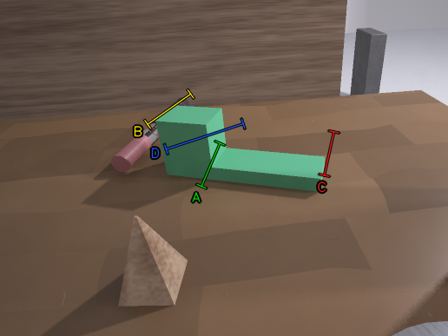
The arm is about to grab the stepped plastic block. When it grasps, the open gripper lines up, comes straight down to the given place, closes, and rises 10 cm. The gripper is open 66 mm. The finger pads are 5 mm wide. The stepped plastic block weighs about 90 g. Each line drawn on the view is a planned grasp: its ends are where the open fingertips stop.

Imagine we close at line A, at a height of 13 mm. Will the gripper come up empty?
No.
